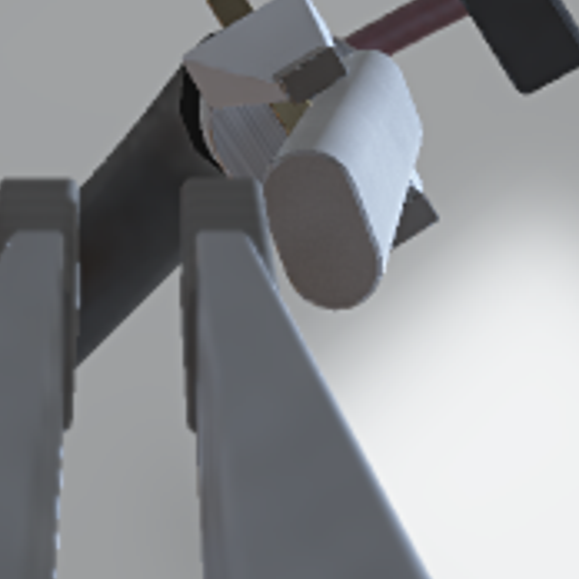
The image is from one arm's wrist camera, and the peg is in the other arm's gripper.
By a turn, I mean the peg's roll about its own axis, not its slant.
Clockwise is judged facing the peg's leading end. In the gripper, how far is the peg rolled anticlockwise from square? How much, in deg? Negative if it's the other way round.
-11

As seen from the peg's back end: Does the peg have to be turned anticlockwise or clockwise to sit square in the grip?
Clockwise
